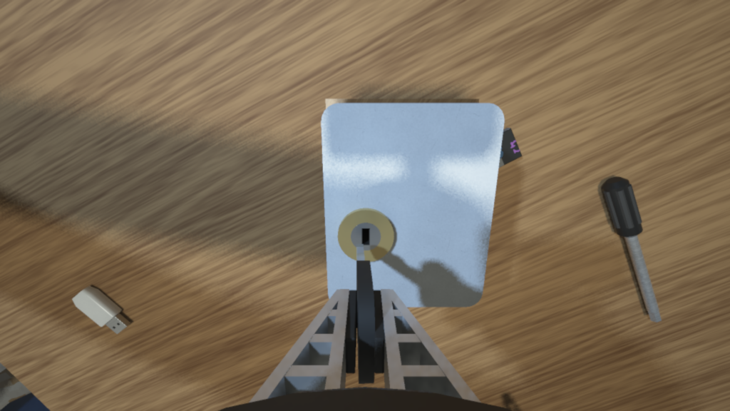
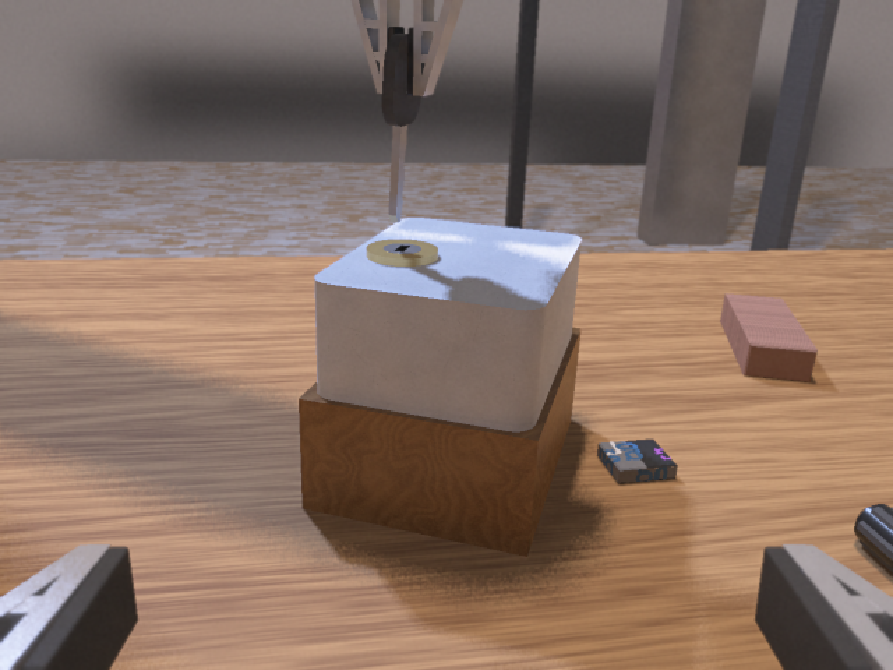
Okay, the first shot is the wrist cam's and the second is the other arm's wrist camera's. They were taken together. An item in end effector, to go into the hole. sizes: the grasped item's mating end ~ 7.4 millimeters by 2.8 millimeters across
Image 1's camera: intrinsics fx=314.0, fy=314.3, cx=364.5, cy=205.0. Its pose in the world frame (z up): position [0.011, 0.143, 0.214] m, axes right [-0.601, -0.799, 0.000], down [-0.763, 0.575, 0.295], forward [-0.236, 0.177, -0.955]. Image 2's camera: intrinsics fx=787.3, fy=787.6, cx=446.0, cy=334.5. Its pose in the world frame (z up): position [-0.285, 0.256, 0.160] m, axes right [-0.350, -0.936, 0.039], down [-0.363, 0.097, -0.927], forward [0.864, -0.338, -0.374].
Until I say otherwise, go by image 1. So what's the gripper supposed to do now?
Tilt the item's tail end 2° left, pivoting on its tip. Move the item 3 mm right. Then push it straight in.
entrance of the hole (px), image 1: (365, 236)
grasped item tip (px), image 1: (359, 246)
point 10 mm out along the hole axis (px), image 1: (365, 246)
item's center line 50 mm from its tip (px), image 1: (364, 325)
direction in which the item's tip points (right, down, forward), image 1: [-0.04, -0.29, 0.95]
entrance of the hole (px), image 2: (402, 248)
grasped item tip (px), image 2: (395, 221)
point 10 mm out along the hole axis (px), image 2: (402, 220)
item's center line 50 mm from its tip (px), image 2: (404, 68)
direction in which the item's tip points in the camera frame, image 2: [-0.08, 0.92, 0.38]
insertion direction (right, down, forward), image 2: [-0.04, 0.93, 0.37]
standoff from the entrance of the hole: 9 mm
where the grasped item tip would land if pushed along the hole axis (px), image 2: (395, 248)
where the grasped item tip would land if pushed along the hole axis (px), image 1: (360, 237)

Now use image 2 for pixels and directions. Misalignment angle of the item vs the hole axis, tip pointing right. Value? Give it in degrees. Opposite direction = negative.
-2

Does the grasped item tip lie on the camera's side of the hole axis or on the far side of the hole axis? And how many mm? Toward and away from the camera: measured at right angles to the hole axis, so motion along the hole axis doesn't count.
0 mm
